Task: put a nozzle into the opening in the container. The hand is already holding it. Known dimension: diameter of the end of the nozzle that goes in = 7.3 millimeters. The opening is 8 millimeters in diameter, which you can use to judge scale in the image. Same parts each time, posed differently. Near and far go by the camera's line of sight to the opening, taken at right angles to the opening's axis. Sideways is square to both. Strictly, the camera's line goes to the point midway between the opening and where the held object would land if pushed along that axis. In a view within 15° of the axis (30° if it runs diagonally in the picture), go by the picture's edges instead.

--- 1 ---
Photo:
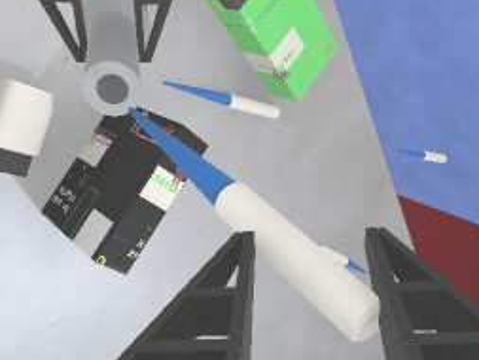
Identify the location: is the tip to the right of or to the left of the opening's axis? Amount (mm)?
4.3 mm right
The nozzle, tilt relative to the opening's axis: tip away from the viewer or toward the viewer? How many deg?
0.4 degrees toward
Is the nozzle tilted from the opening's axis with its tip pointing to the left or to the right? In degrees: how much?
24.5 degrees left
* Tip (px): (130,109)
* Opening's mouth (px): (112,89)
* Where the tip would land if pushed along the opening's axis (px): (130,105)
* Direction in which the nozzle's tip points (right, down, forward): [-0.63, -0.54, 0.56]
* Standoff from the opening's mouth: 2.9 mm

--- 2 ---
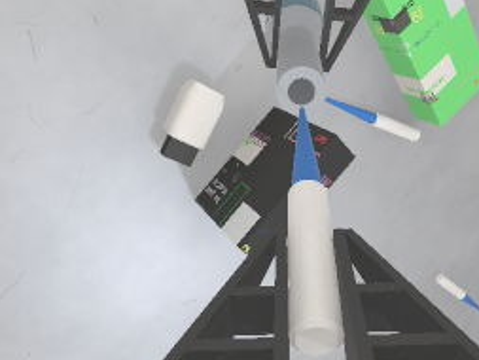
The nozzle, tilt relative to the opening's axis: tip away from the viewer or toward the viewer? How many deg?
1.3 degrees toward
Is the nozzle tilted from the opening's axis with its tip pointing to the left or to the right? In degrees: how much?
0.8 degrees right
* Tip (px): (302,109)
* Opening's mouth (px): (301,91)
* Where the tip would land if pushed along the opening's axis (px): (301,106)
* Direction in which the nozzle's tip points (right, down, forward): [0.00, -0.60, 0.80]
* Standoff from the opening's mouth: 2.7 mm

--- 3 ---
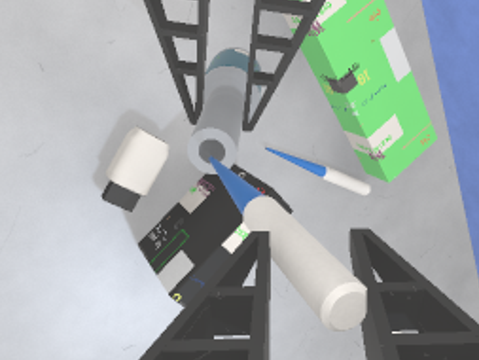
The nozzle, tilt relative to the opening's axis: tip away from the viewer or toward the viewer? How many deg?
13.3 degrees away
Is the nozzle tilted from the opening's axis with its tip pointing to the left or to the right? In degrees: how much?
17.2 degrees left
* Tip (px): (211,158)
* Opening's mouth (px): (211,151)
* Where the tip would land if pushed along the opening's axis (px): (211,156)
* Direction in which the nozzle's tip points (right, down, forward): [-0.37, -0.38, 0.85]
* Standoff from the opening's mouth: 1.7 mm

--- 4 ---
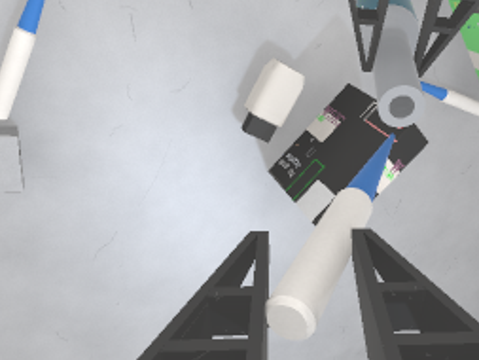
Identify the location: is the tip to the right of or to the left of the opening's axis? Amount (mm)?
4.1 mm left
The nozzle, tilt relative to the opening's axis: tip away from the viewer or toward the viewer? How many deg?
15.9 degrees away
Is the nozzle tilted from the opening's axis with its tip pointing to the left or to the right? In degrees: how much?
12.6 degrees right
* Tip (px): (392,136)
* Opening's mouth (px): (401,107)
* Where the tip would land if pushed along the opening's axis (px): (388,107)
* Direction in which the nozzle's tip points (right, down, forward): [0.35, -0.48, 0.80]
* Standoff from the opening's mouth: 16.7 mm

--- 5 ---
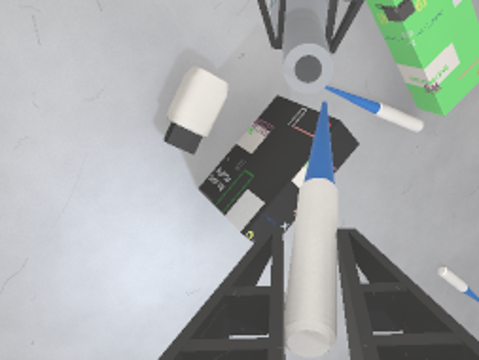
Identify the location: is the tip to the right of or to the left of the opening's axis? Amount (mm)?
2.9 mm right
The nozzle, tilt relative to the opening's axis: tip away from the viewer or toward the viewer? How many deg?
1.9 degrees toward
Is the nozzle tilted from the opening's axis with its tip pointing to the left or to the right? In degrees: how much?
6.2 degrees right
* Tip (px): (324,103)
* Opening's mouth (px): (308,69)
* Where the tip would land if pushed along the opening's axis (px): (323,95)
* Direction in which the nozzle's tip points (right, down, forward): [0.09, -0.62, 0.78]
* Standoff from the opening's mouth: 6.3 mm

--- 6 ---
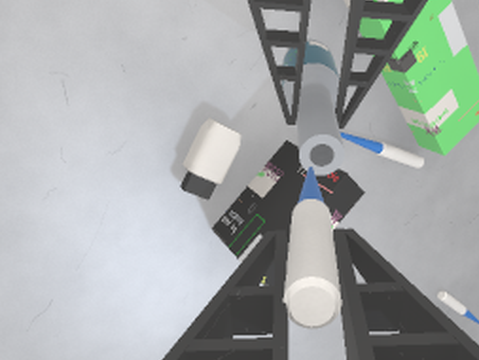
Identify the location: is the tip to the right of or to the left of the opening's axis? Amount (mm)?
4.0 mm left
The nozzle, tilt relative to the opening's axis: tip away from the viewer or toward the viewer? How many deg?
15.5 degrees away
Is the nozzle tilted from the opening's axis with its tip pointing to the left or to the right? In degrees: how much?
0.8 degrees right
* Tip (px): (310,169)
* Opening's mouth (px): (321,155)
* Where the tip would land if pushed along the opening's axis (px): (309,155)
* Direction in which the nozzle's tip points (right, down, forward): [0.04, -0.34, 0.94]
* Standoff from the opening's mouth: 9.1 mm

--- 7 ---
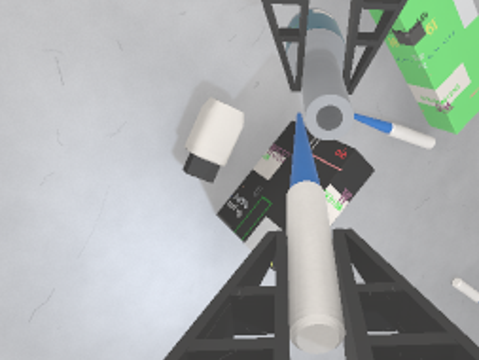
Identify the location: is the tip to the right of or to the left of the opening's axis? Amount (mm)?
8.7 mm left
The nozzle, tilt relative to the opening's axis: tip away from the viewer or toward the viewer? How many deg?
0.0 degrees
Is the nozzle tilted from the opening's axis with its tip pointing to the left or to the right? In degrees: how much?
0.0 degrees
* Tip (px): (299,114)
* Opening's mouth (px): (329,118)
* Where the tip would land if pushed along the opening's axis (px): (298,111)
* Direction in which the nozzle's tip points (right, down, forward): [-0.01, -0.58, 0.82]
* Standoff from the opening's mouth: 2.7 mm

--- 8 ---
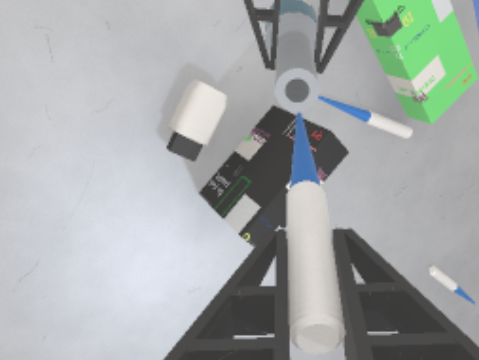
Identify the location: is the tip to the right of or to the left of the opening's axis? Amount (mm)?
0.0 mm
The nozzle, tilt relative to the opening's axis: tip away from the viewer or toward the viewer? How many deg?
0.0 degrees
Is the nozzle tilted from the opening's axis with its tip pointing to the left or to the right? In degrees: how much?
0.0 degrees
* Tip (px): (299,114)
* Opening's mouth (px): (297,90)
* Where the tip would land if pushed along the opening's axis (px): (297,90)
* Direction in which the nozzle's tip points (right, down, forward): [-0.01, -0.58, 0.82]
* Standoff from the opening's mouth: 20.1 mm
